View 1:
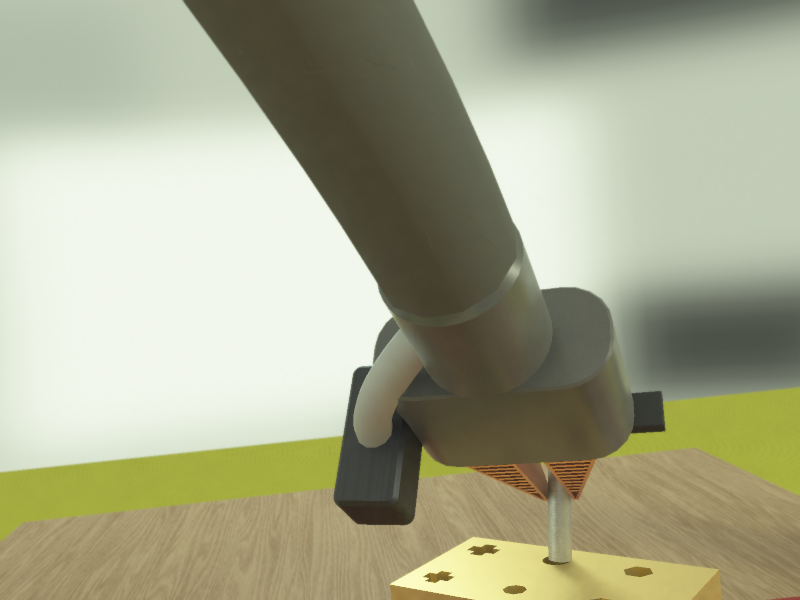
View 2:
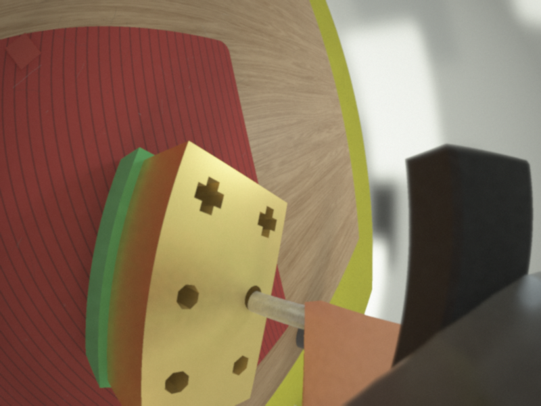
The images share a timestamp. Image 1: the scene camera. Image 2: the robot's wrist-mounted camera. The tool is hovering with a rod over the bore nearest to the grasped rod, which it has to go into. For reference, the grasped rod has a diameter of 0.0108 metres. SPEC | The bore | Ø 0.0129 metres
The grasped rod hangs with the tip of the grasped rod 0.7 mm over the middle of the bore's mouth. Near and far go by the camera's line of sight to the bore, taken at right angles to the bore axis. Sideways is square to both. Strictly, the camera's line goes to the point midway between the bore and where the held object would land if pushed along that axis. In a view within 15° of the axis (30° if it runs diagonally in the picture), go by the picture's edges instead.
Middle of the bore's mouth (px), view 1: (556, 560)
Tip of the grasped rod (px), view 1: (560, 558)
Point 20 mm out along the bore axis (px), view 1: (552, 517)
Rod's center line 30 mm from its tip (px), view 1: (559, 493)
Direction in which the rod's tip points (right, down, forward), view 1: [0.01, 1.00, 0.00]
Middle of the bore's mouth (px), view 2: (253, 297)
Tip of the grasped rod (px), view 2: (254, 301)
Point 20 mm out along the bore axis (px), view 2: (288, 308)
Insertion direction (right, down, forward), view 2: [-0.81, 0.01, 0.58]
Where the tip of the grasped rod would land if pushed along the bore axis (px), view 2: (253, 301)
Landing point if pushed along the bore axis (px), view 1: (560, 560)
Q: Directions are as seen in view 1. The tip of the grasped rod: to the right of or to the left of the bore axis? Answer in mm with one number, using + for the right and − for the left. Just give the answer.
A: 1.8
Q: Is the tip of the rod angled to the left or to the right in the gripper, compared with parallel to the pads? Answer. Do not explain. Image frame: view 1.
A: Left
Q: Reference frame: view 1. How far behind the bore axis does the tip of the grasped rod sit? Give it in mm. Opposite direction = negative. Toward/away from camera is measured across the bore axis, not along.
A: -0.4
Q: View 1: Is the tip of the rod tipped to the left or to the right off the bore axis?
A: Left
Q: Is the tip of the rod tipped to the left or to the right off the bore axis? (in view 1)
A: Left
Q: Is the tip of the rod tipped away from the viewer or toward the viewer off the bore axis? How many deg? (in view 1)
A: Toward, 3°
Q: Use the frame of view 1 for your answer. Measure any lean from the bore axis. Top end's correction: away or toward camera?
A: toward
